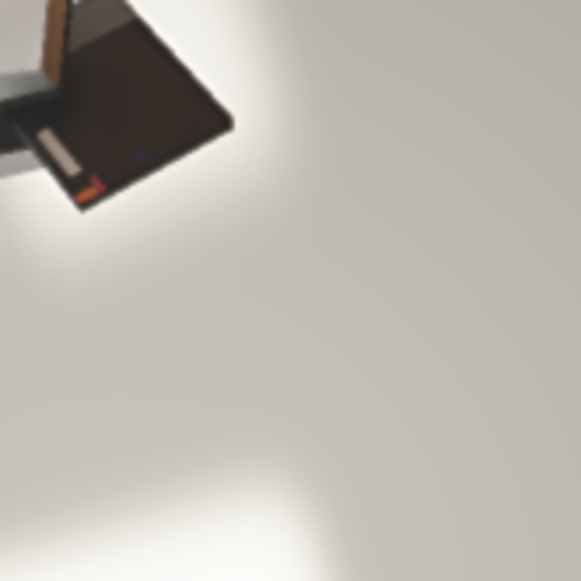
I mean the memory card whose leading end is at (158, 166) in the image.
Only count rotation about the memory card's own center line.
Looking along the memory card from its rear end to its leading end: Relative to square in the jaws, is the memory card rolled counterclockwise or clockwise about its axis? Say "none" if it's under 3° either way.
Counterclockwise

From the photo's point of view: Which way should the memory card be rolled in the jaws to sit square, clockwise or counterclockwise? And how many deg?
Counterclockwise, 25°

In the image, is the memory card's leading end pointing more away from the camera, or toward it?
Toward
